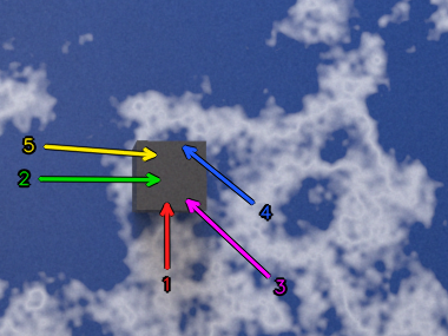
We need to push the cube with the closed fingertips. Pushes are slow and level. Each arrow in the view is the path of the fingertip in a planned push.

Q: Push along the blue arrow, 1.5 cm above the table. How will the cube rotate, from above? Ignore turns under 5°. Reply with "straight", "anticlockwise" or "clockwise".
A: anticlockwise
